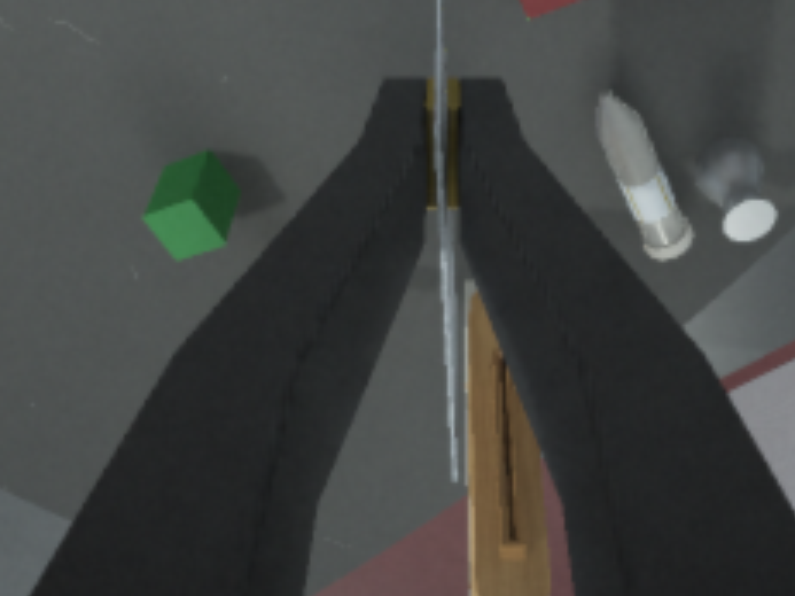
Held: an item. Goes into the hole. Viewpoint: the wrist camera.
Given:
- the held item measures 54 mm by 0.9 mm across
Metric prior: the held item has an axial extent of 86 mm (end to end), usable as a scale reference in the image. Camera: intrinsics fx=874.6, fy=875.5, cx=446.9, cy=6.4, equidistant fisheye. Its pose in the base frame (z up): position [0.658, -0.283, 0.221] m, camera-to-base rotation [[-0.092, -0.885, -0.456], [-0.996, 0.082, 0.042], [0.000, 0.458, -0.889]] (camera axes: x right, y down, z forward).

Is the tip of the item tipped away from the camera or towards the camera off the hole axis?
towards
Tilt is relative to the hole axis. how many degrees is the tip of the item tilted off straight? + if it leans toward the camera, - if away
+5°
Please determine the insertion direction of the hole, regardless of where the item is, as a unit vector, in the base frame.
[-1.00, 0.09, 0.00]
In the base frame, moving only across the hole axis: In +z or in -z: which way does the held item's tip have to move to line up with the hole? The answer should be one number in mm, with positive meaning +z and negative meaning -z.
4.5
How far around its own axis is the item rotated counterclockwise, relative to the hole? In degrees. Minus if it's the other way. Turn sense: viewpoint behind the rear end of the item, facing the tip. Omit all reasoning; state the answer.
0
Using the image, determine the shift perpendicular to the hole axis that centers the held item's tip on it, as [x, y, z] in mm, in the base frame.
[-1.2, -12.6, 4.5]
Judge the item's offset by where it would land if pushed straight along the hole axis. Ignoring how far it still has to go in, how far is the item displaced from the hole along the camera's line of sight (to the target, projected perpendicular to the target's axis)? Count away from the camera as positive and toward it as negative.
+3.7 mm
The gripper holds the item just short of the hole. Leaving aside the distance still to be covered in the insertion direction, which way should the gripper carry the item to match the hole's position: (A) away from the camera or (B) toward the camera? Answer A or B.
B
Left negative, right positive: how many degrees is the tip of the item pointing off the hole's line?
2°
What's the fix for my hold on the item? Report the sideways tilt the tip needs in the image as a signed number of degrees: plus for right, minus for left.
-2°
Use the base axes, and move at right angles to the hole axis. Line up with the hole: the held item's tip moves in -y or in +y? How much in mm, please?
-y, 12.6 mm
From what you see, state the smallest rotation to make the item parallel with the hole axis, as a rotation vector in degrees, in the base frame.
[0, -5, -2]
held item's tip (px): [454, 387]
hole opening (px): [507, 440]
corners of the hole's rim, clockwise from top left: [500, 358], [505, 358], [516, 534], [510, 534]
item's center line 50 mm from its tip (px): [446, 213]
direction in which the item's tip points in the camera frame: [0.04, 0.92, 0.38]
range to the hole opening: 21.5 cm
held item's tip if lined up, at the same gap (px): [511, 402]
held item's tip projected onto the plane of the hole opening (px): [454, 426]
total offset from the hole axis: 13.4 mm
